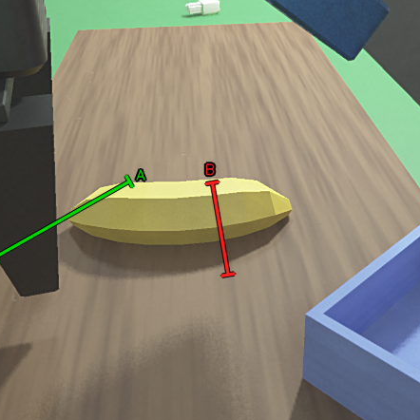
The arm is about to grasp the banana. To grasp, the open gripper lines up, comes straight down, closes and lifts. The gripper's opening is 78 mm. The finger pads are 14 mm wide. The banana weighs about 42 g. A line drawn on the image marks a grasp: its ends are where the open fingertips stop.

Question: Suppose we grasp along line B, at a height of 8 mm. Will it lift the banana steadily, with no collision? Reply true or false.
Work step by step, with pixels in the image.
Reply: Open fingertips: [212, 182] and [228, 274]
Way in: clear.
The fingers overlap it by 17 mm from their tips.
Width at the pads: 29 mm
Once gripped, the pads press on it head-on.
Weight: about 42 g
Center of mass: [179, 211], 16 mm horizontally from the middle of where it's gripped
The pads can hold that.
Answer: true
